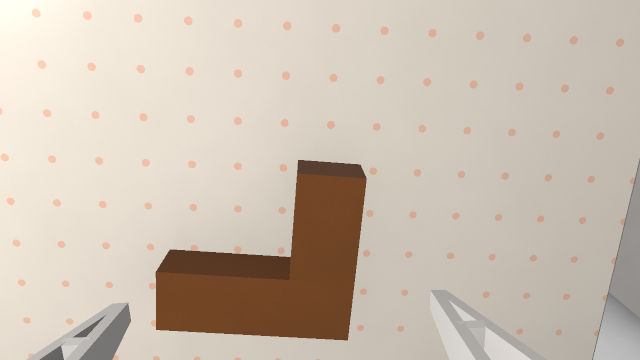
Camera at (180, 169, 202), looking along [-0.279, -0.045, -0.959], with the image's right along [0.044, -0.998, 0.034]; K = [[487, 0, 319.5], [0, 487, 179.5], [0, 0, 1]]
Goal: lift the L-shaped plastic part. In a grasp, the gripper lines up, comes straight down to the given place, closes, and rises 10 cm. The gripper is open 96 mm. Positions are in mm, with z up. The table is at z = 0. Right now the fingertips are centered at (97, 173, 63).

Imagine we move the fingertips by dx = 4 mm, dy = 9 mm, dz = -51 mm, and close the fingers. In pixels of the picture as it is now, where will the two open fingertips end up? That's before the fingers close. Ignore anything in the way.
(148, 236) and (378, 227)

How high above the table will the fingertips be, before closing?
12 mm

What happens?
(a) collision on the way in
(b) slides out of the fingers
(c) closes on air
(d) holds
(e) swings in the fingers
d

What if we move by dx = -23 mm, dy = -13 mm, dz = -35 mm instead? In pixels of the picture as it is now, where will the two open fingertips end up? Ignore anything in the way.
(197, 315) and (435, 305)

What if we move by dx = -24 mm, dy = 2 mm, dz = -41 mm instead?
(161, 309) and (393, 299)
